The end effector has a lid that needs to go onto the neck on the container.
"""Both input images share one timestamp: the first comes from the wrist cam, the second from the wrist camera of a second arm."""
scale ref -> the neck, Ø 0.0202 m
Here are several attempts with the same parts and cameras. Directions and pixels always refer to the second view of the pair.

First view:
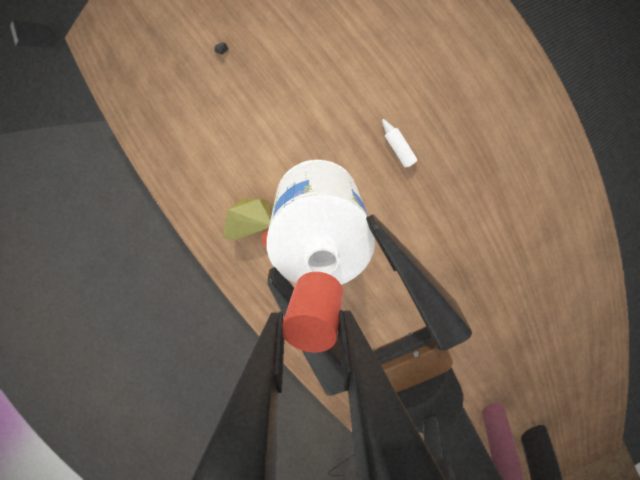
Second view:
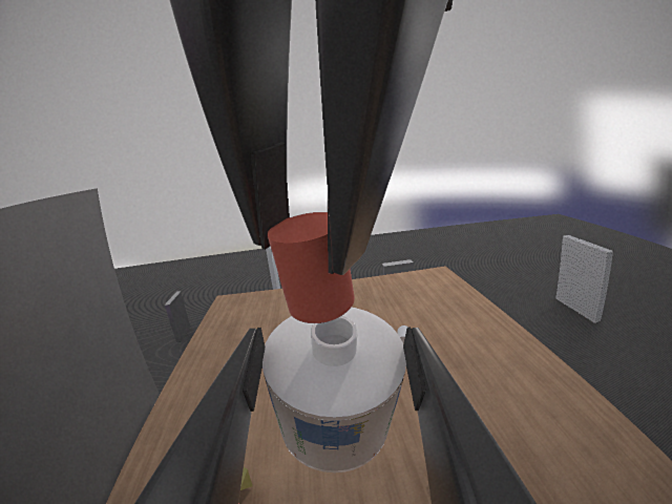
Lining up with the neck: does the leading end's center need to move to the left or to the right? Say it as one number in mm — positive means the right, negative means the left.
4.9
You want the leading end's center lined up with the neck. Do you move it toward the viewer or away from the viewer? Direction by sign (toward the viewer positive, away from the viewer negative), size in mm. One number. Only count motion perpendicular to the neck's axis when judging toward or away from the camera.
-2.9
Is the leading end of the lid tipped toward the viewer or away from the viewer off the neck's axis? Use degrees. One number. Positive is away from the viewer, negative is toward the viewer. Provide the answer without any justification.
-6
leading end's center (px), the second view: (321, 302)
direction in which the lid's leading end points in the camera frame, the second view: [0.16, 0.88, 0.44]

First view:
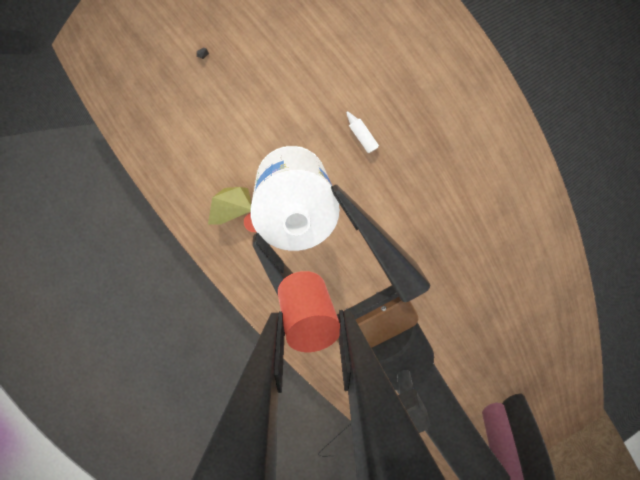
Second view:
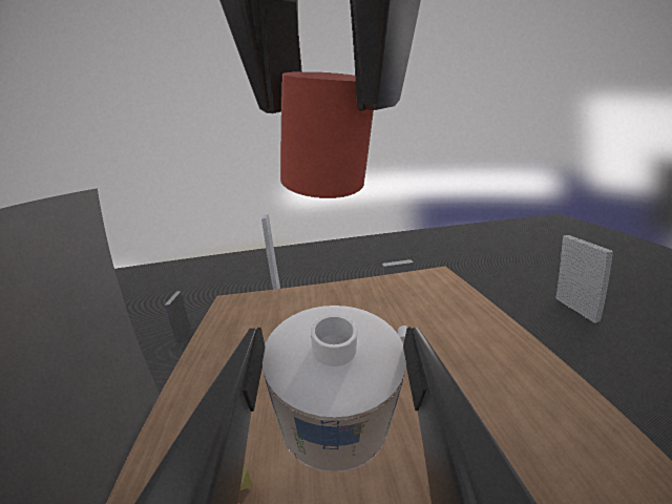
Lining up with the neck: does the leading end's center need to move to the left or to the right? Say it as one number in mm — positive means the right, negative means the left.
3.5
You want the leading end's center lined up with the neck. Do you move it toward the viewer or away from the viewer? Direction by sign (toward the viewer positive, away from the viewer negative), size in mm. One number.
-2.2
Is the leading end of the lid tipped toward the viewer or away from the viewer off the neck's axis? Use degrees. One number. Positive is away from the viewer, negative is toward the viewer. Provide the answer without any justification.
3
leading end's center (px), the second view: (322, 180)
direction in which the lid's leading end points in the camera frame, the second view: [-0.08, 0.81, 0.58]

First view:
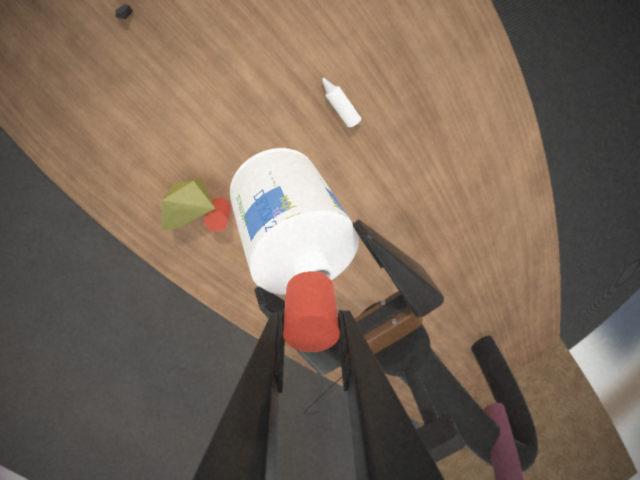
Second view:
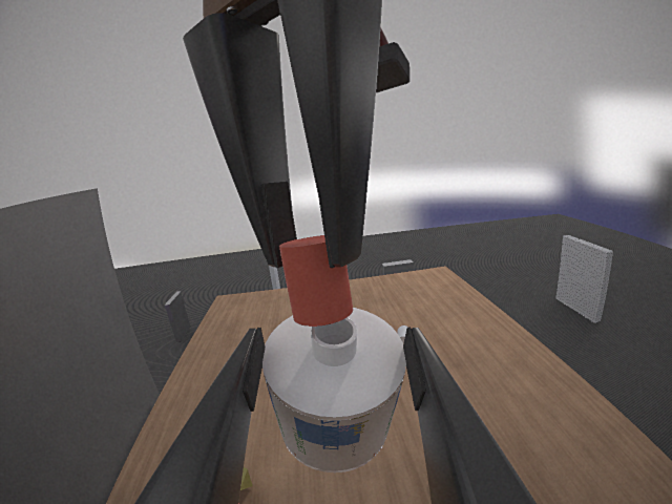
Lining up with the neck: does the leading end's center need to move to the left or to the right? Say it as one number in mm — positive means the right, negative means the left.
4.5
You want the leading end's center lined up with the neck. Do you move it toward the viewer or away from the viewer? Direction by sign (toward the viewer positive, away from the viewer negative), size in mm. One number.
4.1
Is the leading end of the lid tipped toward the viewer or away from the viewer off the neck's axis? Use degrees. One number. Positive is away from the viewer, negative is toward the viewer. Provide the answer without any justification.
-23
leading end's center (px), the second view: (323, 314)
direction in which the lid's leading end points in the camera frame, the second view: [0.15, 0.97, 0.17]

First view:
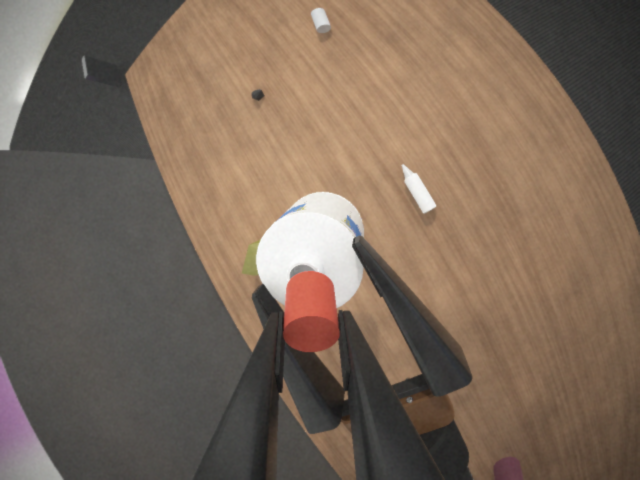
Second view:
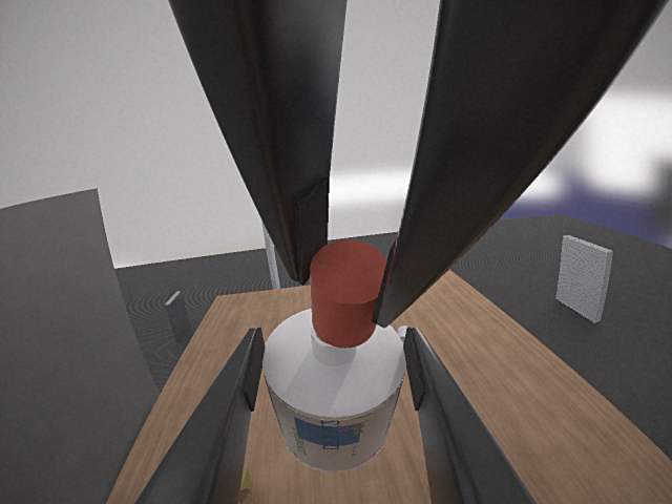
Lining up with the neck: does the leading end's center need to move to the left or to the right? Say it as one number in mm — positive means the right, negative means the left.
-4.2
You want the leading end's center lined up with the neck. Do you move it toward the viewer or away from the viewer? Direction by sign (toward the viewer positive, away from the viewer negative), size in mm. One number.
-4.1
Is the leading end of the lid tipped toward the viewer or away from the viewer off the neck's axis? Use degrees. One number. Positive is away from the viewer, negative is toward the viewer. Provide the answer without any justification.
16
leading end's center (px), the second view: (344, 319)
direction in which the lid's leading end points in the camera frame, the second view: [-0.04, 0.66, 0.75]

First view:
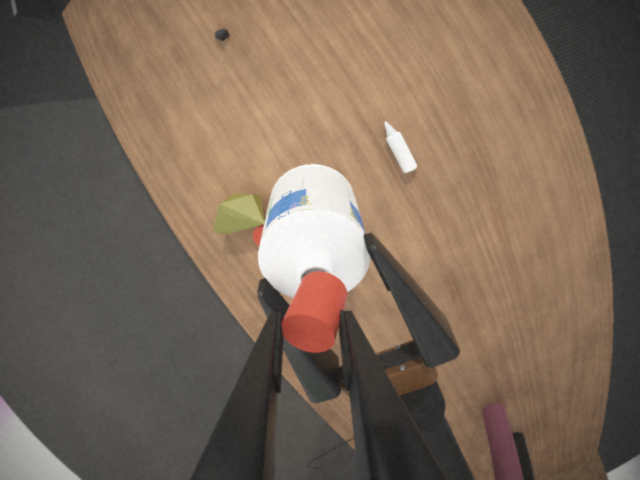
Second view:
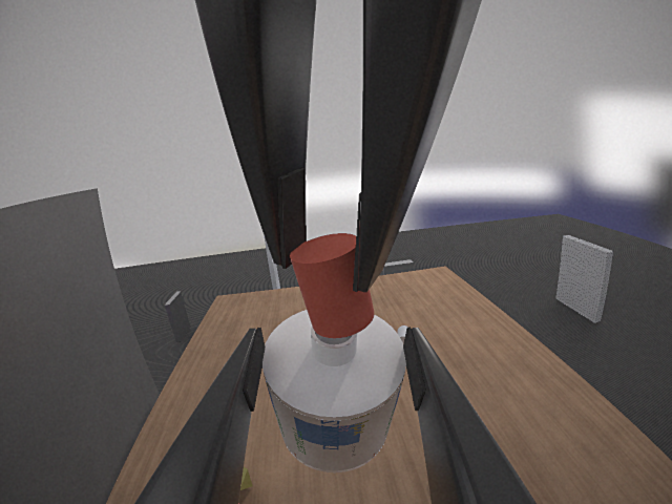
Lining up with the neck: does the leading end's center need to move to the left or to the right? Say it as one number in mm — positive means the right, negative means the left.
-3.7
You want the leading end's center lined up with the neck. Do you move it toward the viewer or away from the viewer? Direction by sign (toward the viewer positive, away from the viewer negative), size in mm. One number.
-2.0
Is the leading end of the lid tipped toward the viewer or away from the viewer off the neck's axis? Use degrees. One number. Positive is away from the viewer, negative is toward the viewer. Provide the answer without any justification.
-10
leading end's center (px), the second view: (343, 318)
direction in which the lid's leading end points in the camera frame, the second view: [0.23, 0.90, 0.37]

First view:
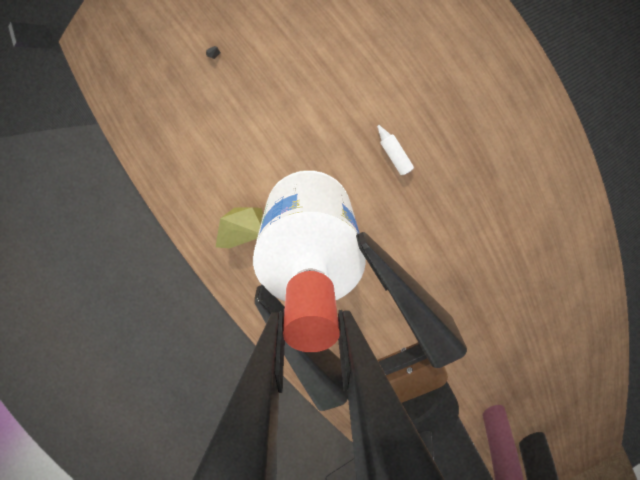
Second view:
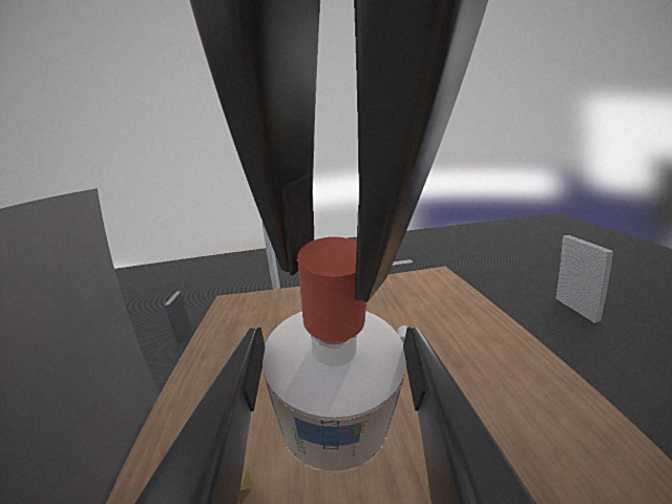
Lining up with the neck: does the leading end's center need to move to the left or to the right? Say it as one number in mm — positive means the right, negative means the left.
0.0
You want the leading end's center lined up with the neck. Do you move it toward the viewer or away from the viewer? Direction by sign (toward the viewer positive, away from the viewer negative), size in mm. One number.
0.0
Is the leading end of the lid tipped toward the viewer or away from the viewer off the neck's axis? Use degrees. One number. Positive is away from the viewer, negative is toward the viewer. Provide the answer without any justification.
0
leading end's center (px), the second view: (334, 319)
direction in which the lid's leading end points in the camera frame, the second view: [0.00, 0.84, 0.54]
